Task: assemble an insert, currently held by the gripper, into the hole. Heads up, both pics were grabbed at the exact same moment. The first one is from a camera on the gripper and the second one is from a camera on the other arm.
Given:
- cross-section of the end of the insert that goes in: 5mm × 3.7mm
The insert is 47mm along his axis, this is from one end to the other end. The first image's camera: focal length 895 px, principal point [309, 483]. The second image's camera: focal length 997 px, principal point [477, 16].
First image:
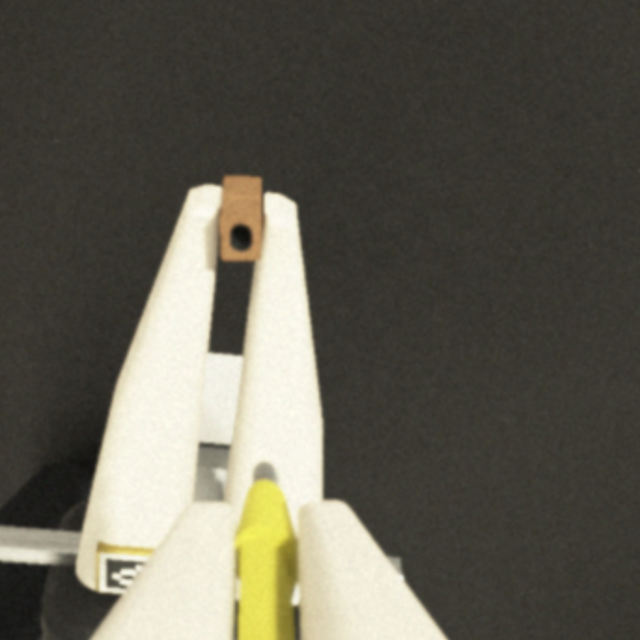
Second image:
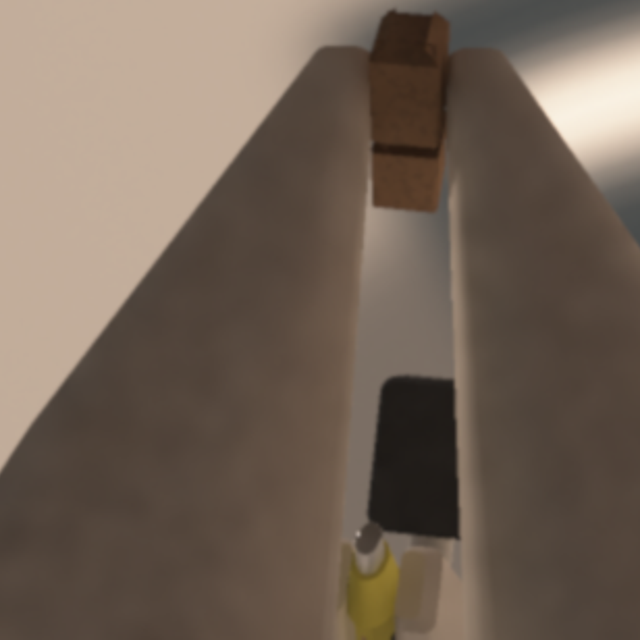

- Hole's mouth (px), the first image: [241, 238]
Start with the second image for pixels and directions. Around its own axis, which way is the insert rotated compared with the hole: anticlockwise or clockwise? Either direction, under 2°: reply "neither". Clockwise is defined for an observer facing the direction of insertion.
Anticlockwise
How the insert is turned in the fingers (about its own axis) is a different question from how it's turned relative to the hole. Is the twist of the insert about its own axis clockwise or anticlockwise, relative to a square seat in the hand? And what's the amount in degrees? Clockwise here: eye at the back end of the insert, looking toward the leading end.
Anticlockwise, 22°
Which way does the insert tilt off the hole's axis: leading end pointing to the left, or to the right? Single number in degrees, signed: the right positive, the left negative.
-1
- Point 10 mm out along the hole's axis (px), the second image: [409, 239]
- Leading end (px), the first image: [266, 474]
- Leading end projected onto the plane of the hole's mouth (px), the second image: [357, 242]
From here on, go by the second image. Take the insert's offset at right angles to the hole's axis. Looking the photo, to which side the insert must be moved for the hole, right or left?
Right
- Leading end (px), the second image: [368, 538]
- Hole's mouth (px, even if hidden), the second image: [409, 183]
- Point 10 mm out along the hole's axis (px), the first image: [240, 258]
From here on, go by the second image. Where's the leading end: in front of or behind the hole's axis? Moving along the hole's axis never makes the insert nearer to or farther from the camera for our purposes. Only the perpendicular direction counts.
In front
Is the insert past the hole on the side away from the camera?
No
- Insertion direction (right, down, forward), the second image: [0.04, -0.83, -0.56]
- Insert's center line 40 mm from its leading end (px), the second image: [378, 626]
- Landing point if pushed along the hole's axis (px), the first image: [264, 287]
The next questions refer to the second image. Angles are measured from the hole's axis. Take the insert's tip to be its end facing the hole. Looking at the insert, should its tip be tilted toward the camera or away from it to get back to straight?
away
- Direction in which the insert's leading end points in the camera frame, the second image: [0.03, -0.74, -0.67]
